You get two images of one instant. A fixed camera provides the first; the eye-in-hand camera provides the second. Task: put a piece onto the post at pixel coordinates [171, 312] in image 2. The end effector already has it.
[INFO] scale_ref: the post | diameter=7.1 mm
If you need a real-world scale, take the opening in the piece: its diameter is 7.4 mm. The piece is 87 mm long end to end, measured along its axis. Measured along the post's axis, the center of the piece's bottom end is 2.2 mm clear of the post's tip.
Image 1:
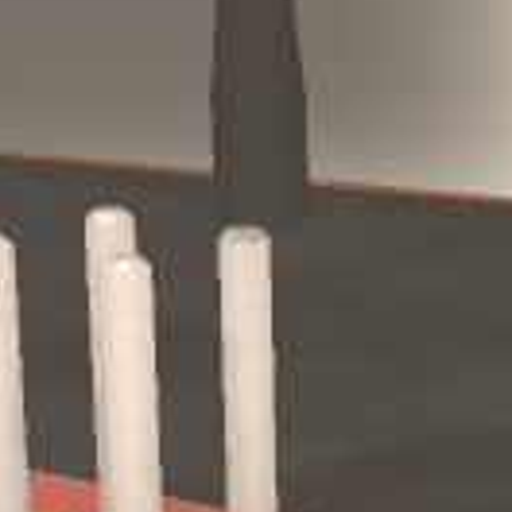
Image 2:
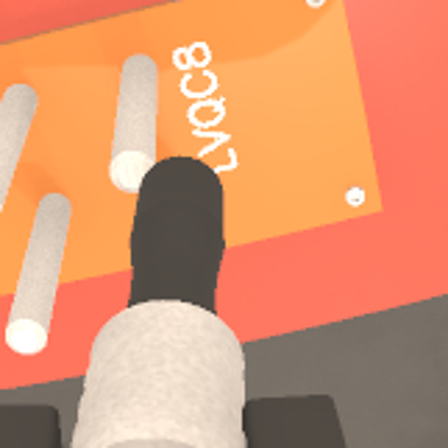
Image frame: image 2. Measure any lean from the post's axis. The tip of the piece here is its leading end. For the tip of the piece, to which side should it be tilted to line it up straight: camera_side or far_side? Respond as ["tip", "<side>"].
["tip", "camera_side"]
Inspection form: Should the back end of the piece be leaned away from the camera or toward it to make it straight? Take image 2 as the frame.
The back end should be leaned 2° away from the camera.
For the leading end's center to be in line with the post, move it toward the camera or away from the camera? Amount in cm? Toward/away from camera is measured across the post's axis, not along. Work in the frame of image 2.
2.22 cm away
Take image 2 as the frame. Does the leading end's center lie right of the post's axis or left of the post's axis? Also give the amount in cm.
0.20 cm right
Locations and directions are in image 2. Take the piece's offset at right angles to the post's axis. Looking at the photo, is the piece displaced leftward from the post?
No
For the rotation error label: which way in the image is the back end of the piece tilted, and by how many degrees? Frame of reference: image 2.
Left, 3°
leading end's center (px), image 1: (262, 221)
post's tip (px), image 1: (124, 256)
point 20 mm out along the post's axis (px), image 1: (117, 104)
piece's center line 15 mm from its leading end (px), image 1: (258, 109)
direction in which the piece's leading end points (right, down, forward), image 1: [0.02, 0.95, 0.32]
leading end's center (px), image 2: (181, 195)
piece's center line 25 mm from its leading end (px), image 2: (174, 271)
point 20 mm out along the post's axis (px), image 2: (172, 383)
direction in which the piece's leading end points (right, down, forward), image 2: [0.08, -0.29, 0.95]
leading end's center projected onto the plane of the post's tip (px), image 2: (181, 189)
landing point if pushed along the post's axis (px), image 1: (262, 237)
